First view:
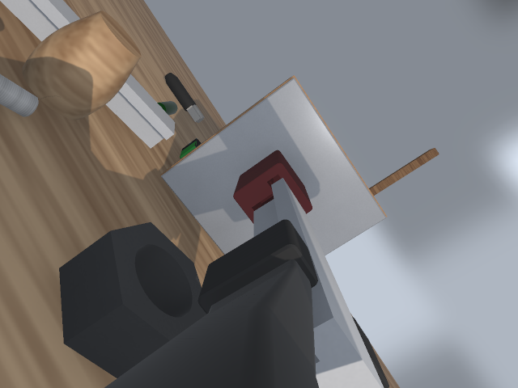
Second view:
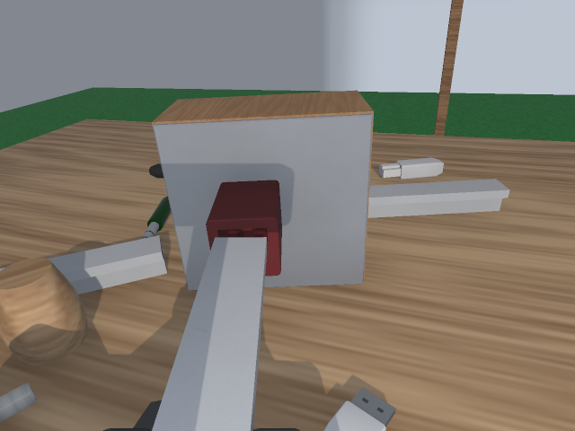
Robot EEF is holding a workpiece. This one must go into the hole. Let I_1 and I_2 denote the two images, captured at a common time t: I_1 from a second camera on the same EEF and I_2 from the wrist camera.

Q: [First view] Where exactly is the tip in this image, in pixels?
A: [275, 206]
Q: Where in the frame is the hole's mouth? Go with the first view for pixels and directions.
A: [272, 202]
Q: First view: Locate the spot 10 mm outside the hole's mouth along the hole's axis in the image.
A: [273, 209]
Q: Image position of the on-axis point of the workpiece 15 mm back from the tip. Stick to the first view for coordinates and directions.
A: [278, 218]
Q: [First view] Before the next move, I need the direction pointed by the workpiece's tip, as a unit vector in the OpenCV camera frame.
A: [-0.01, -0.27, 0.96]
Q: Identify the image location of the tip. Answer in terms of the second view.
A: [242, 259]
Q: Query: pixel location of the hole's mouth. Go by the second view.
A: [244, 249]
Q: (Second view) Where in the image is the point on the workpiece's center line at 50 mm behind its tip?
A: [223, 362]
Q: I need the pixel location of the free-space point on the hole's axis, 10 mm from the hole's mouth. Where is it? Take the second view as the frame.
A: [242, 264]
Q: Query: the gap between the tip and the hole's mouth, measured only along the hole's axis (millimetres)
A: 8.7 mm
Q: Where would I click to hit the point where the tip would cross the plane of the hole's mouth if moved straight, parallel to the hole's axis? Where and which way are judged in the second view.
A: [244, 246]
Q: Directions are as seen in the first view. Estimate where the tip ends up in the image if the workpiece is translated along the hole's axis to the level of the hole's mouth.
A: [275, 200]
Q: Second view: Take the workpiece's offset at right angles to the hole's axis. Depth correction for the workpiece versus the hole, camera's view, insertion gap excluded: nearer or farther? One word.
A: farther
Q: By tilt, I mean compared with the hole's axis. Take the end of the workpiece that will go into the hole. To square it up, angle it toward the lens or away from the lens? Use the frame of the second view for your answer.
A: Toward the lens
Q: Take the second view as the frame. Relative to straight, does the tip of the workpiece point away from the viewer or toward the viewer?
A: away
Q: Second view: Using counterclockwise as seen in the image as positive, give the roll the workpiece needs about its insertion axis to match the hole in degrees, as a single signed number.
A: 3
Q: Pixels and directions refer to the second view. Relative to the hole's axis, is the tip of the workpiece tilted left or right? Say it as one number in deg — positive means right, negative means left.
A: 0
